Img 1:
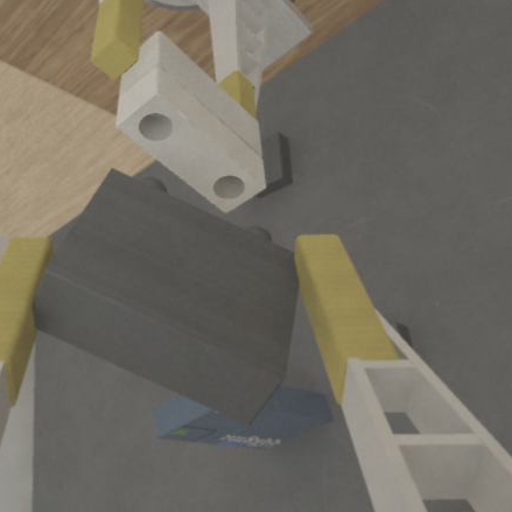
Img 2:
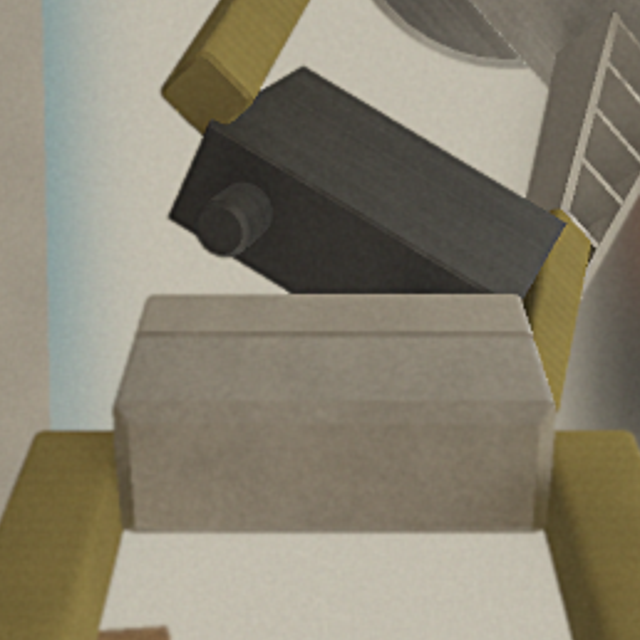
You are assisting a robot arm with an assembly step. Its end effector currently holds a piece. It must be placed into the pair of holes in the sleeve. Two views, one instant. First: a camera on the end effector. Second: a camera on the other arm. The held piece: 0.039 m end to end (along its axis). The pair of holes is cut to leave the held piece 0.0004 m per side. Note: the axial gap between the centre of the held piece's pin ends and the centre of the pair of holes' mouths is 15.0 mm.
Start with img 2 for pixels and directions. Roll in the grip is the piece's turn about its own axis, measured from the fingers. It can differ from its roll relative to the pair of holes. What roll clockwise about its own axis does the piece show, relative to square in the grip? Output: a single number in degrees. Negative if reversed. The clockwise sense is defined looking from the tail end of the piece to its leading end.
21
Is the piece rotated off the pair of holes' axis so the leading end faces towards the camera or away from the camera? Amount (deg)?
Towards, 1°
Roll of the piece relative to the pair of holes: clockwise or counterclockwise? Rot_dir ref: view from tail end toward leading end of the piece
Counterclockwise
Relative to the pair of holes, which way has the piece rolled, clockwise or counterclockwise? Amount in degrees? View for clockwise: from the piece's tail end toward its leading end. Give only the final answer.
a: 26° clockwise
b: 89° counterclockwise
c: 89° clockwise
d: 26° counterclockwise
d
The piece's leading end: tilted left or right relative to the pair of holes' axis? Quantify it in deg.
Left, 18°
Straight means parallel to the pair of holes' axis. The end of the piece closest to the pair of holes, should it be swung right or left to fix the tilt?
It should be swung right.
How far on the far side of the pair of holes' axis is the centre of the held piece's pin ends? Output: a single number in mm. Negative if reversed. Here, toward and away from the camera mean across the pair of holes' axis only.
-0.6
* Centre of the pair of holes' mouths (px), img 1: (193, 158)
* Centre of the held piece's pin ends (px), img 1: (204, 213)
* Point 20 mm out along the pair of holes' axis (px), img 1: (194, 228)
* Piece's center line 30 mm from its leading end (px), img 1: (166, 312)
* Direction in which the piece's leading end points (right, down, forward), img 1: [0.24, -0.56, 0.79]
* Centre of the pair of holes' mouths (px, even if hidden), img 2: (333, 352)
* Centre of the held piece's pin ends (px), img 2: (312, 287)
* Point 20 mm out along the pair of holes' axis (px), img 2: (332, 276)
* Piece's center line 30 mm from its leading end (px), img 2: (392, 205)
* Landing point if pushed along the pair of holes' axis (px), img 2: (310, 346)
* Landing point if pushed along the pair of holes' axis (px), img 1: (203, 162)
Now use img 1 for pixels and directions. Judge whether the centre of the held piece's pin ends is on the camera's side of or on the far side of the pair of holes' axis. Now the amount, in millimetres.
Far side, 1.1 mm
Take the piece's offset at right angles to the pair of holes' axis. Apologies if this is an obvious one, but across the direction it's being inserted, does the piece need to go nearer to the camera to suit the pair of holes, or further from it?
nearer
